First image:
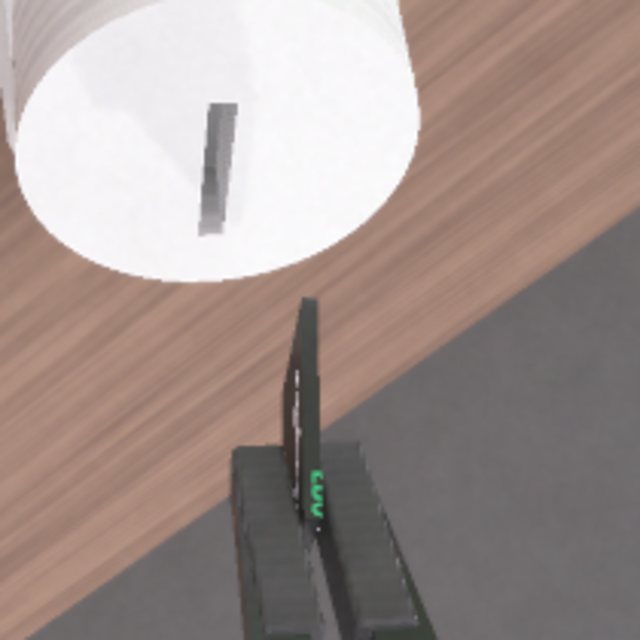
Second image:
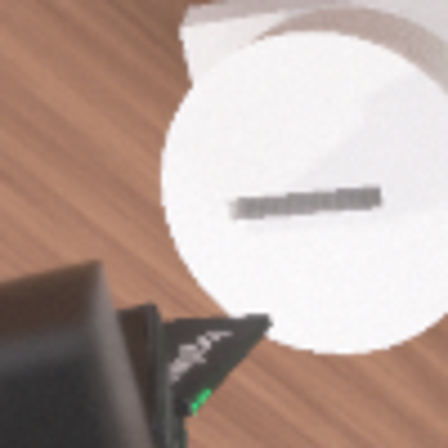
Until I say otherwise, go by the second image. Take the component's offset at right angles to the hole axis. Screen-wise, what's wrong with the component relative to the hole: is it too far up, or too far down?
It's too far down on the screen.

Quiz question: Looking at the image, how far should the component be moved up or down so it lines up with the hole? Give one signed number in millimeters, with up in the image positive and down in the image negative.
+13.4 mm

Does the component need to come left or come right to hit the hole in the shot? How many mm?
Right, 10.1 mm

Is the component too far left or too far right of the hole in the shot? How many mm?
Left, 10.1 mm

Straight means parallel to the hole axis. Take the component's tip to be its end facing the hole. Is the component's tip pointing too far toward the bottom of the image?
Yes

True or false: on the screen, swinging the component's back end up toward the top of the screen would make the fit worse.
True

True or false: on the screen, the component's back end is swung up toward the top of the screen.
True
